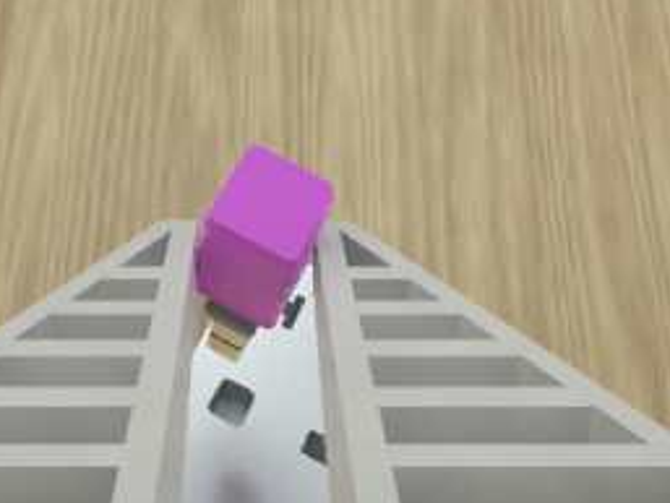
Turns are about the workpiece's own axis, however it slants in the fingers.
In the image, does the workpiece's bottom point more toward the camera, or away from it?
away

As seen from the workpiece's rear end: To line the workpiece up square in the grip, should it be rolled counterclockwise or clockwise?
counterclockwise
